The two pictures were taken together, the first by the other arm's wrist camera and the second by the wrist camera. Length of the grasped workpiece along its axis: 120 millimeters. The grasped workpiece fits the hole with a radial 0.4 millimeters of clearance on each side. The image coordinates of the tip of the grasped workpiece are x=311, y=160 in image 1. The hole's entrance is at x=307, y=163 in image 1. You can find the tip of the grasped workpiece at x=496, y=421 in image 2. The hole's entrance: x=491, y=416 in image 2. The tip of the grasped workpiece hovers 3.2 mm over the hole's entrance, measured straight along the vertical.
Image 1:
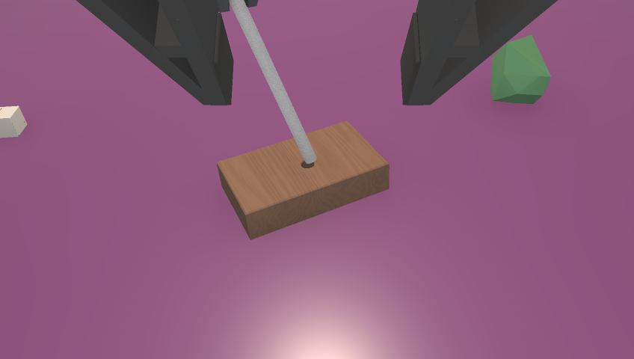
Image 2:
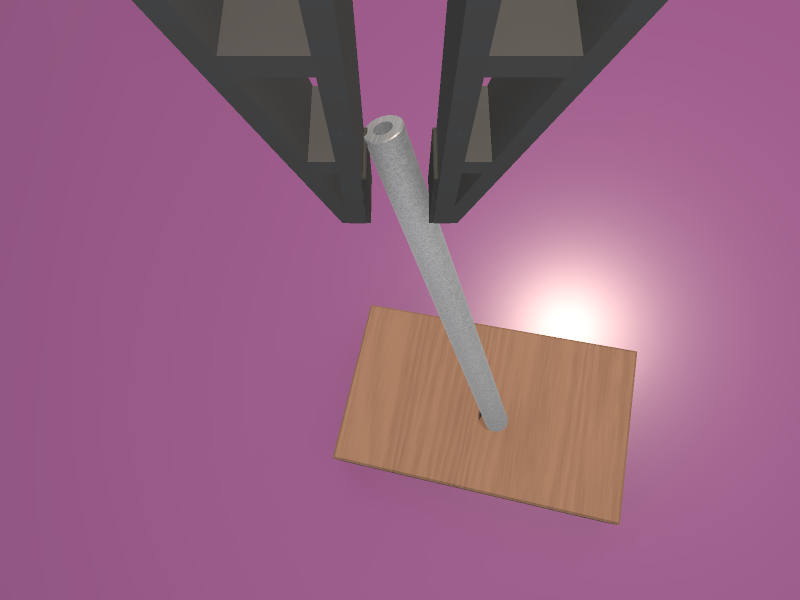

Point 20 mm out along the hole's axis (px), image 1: x=305, y=137
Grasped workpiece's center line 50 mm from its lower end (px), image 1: x=278, y=90
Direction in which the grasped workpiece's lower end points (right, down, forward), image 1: [0.38, 0.79, 0.48]
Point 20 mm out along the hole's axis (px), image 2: x=492, y=407
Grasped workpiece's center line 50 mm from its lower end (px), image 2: x=465, y=342
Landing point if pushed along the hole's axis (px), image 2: x=496, y=422
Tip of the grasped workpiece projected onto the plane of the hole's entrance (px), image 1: x=311, y=164

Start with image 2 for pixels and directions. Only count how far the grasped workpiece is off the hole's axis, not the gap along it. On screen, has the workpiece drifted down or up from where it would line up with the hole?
Down

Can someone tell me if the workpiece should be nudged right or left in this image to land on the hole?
It should be nudged left.

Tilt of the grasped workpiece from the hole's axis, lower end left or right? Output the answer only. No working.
Right

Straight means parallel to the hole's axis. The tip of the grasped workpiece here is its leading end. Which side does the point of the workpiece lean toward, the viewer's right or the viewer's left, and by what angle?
The viewer's right, 10°

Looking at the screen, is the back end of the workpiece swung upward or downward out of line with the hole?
upward
